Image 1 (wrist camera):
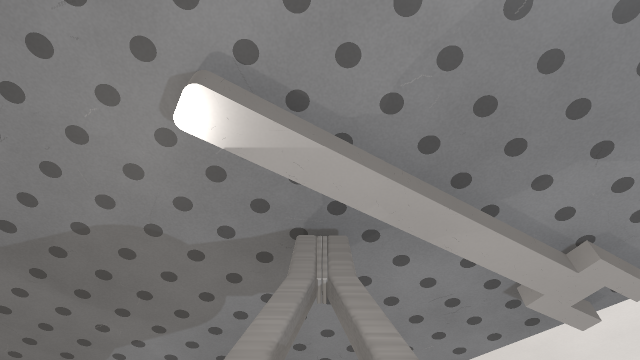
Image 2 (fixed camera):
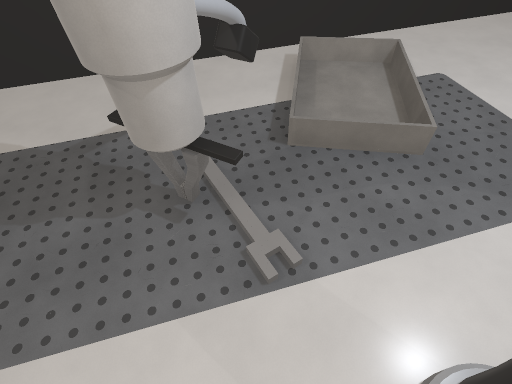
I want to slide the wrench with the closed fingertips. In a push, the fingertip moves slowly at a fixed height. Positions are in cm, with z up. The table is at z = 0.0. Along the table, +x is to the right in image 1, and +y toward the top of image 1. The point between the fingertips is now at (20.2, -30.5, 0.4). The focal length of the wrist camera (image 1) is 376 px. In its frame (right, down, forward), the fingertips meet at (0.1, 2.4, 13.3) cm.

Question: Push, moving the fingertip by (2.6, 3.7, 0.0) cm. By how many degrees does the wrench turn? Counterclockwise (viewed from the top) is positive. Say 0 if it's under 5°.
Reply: -20
